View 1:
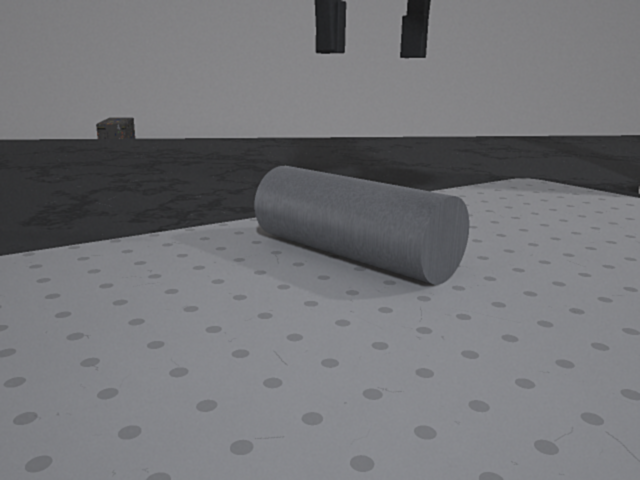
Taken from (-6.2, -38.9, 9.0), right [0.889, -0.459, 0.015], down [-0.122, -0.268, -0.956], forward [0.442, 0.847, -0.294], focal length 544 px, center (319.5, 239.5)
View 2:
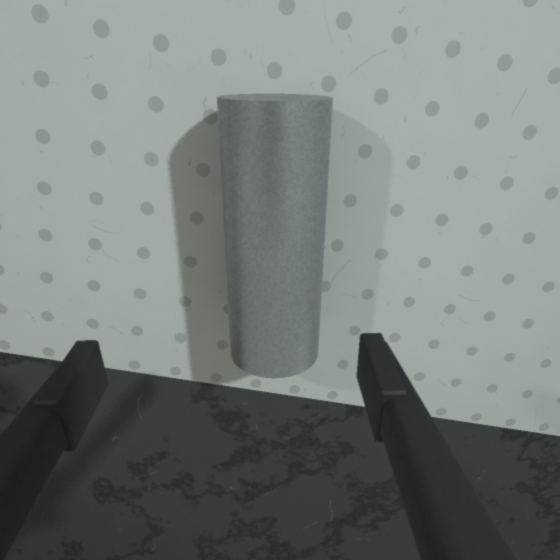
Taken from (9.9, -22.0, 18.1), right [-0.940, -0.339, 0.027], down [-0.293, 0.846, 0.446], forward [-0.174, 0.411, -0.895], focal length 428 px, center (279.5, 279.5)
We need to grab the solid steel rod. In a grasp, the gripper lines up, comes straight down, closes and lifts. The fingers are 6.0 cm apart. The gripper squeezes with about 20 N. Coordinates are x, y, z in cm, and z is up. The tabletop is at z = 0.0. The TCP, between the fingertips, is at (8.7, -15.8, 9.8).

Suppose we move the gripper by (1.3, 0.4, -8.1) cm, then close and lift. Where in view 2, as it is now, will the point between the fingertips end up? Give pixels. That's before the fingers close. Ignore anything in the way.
(212, 236)

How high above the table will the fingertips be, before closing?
1.7 cm

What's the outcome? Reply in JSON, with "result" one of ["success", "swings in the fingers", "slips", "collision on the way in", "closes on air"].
{"result": "collision on the way in"}

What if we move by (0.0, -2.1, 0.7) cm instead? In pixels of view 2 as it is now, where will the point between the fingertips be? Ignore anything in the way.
(259, 301)

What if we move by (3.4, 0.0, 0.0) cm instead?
(87, 319)

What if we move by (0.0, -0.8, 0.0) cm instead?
(241, 333)
